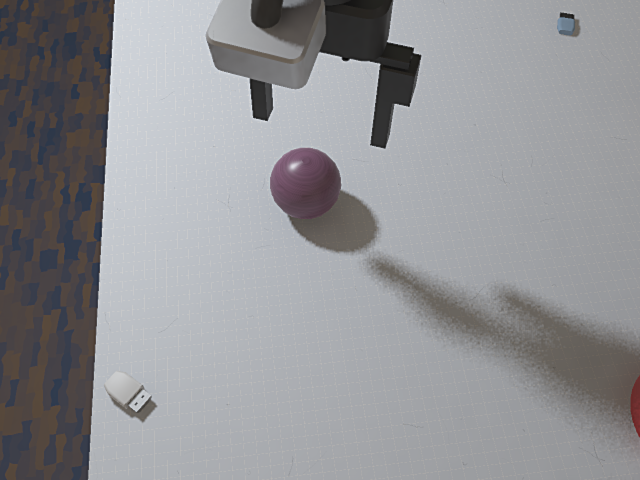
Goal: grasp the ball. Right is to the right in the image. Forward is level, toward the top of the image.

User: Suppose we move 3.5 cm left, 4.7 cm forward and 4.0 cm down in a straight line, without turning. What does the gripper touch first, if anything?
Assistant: Nothing
